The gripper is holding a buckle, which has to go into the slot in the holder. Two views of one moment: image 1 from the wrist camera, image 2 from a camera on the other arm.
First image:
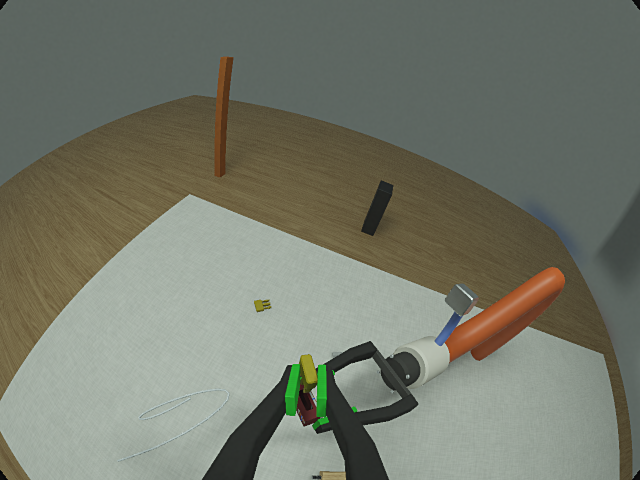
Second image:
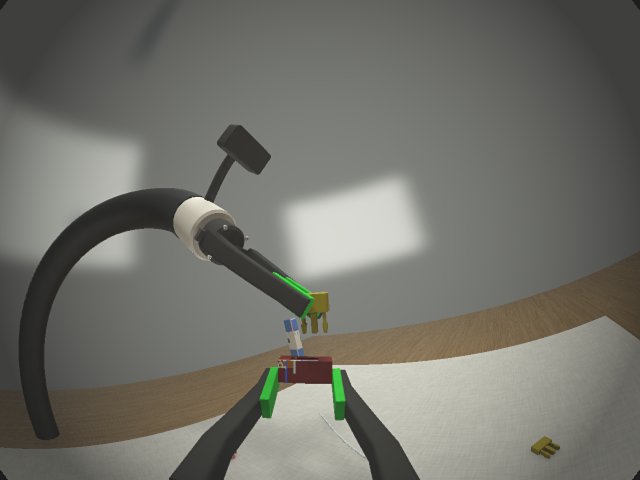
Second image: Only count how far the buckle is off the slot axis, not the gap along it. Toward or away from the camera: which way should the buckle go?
Away from the camera

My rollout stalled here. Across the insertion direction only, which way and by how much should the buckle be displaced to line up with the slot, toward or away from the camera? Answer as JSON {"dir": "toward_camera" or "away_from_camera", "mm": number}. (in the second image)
{"dir": "away_from_camera", "mm": 1.6}

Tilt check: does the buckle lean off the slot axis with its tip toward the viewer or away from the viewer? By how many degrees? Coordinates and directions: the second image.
2° away

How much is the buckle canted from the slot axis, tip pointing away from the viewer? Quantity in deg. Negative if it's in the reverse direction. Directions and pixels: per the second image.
2

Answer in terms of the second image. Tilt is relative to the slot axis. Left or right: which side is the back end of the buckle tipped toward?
Left

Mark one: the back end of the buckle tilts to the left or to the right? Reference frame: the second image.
left

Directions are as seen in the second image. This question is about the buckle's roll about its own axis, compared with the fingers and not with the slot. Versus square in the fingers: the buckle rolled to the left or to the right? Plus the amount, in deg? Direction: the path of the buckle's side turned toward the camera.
16° right

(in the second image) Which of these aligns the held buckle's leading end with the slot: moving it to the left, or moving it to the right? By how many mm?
8.0 mm left

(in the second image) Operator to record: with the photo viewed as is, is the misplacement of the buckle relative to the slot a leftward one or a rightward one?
Rightward

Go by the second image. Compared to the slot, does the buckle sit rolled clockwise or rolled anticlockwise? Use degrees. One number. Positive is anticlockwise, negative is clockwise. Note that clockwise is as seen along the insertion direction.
-9

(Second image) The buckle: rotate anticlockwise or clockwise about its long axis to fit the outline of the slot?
Anticlockwise

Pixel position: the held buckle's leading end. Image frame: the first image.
(304,382)

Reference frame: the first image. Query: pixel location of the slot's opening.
(305,399)

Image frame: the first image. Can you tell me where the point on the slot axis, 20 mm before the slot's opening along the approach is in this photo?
(306,391)

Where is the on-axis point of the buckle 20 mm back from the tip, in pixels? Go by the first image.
(307,374)

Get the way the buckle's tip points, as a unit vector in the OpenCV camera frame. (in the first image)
[-0.17, 0.81, 0.56]

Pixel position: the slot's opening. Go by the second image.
(304,358)

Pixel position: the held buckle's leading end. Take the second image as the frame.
(315,332)

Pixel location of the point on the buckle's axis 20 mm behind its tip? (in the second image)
(313,307)

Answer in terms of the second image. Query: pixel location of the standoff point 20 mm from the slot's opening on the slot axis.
(304,334)

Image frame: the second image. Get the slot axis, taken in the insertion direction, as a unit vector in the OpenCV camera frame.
[-0.01, 0.97, -0.26]

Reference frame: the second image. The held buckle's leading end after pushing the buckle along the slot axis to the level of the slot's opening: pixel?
(315,359)

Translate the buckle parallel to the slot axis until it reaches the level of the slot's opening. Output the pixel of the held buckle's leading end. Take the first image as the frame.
(303,392)
